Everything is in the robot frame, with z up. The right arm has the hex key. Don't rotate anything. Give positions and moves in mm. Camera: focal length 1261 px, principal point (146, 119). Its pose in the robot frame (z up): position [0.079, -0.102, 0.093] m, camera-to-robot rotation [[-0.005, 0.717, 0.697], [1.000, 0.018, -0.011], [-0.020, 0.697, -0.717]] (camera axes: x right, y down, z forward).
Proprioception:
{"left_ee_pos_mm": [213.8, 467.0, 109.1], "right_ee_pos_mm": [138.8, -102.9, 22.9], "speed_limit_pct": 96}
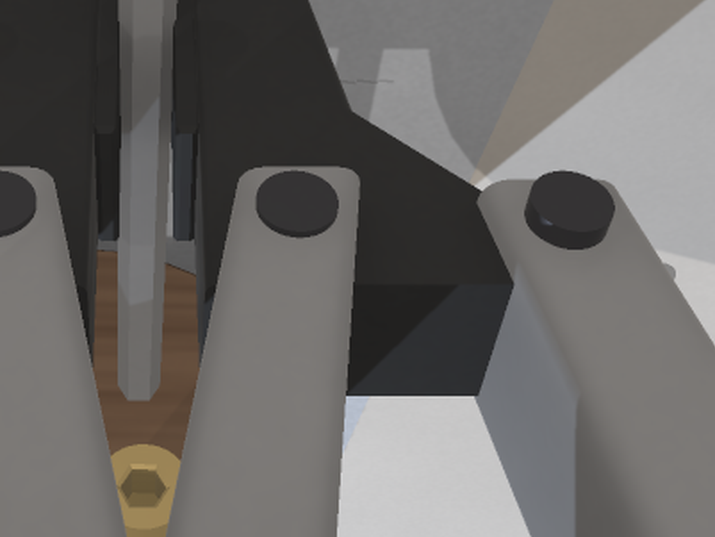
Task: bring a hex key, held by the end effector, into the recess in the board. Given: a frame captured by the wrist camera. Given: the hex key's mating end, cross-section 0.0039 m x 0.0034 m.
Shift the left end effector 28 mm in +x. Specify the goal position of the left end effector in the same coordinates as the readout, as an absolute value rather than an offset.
[241.8, 467.0, 109.1]
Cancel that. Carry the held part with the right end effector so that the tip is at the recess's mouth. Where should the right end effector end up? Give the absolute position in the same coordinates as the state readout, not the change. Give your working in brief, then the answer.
Now at [138.8, -102.9, 22.9]
Move by [7.7, 0.6, 5.7]
x: 138.8 + 7.7 = 146.5
y: -102.9 + 0.6 = -102.3
z: 22.9 + 5.7 = 28.6
Answer: [146.5, -102.3, 28.6]
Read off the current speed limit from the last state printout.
96%
